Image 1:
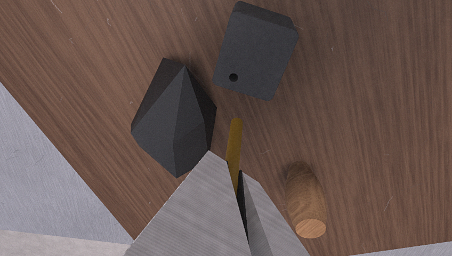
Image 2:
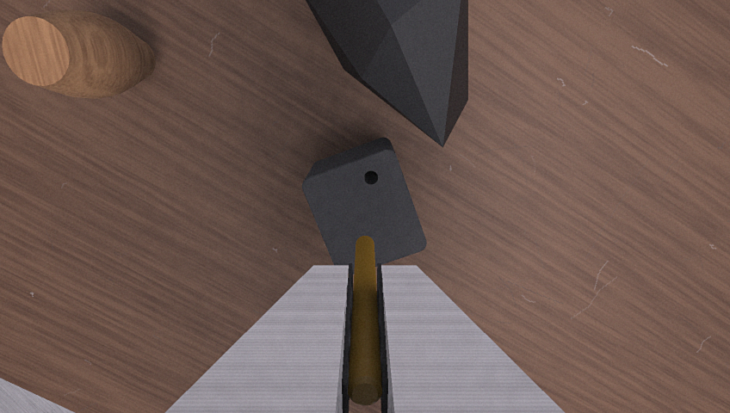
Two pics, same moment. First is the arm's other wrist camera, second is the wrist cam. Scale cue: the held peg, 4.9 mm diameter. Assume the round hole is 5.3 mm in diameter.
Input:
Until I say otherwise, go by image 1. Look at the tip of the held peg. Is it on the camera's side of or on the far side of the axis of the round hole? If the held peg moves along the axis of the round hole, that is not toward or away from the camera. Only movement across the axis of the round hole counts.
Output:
camera's side

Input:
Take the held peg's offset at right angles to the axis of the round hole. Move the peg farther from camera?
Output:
Yes

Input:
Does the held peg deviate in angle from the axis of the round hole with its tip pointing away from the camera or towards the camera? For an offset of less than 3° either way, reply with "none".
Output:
none

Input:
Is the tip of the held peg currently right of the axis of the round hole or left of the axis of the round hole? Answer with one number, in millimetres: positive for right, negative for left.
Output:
5

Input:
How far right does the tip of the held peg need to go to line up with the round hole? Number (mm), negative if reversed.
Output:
-5
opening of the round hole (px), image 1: (233, 77)
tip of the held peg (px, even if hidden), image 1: (237, 122)
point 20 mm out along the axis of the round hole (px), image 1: (230, 92)
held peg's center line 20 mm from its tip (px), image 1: (233, 151)
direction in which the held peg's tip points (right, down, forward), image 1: [0.09, -0.53, 0.84]
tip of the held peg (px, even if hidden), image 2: (364, 243)
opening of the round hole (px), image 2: (371, 177)
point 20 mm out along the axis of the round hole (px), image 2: (371, 190)
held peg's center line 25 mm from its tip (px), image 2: (364, 284)
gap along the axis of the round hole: 55 mm
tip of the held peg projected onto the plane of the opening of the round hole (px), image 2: (364, 192)
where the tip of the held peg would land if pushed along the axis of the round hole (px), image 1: (243, 72)

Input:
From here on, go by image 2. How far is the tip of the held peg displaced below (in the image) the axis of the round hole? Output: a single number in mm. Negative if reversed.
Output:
6

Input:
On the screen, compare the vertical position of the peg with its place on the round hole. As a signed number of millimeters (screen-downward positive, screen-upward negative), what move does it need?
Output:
-6 mm

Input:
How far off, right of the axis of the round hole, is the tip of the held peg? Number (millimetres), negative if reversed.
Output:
-2
